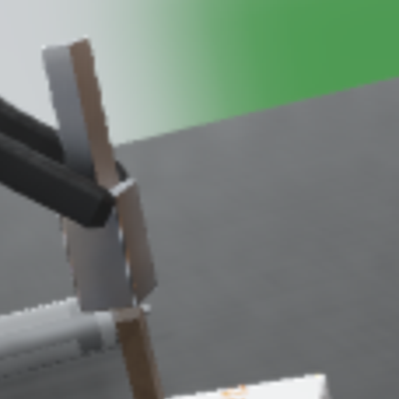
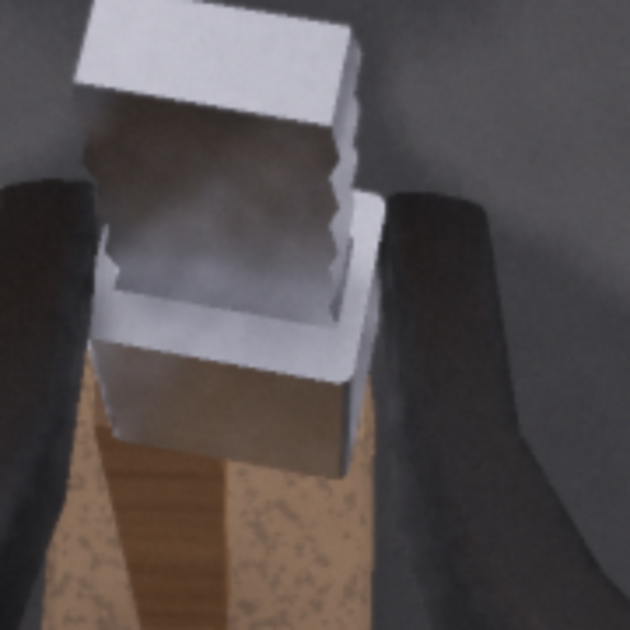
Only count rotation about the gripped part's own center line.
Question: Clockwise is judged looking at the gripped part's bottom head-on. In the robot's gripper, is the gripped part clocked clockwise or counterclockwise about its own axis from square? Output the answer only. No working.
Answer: counterclockwise
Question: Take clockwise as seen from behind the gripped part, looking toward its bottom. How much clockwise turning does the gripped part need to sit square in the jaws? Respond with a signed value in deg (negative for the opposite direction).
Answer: -10
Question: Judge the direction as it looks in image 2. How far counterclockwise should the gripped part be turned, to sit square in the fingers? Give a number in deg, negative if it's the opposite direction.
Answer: +10
